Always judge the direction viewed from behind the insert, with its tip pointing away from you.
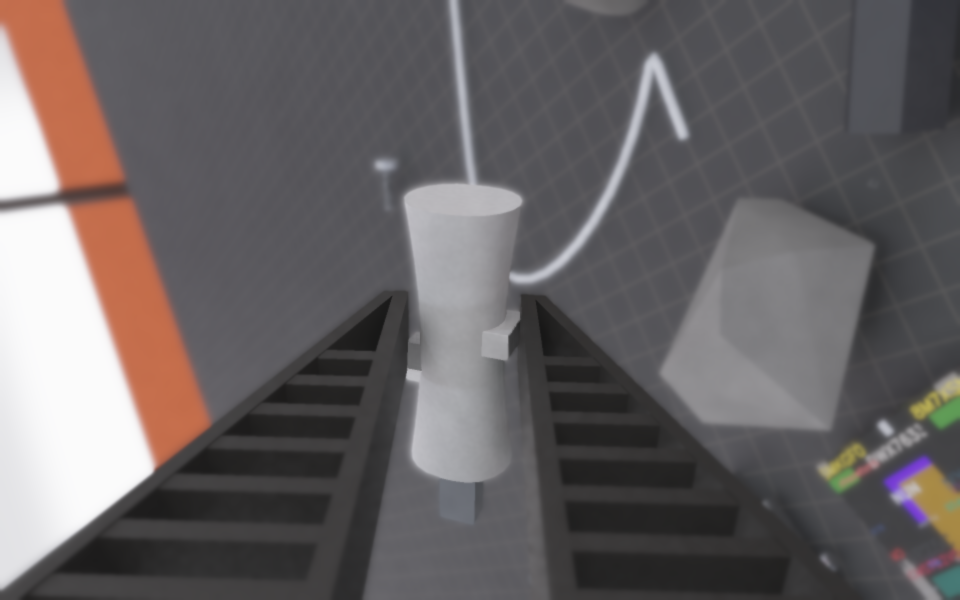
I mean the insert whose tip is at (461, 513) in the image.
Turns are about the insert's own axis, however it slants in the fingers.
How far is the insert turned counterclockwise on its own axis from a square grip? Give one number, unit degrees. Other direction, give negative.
-19
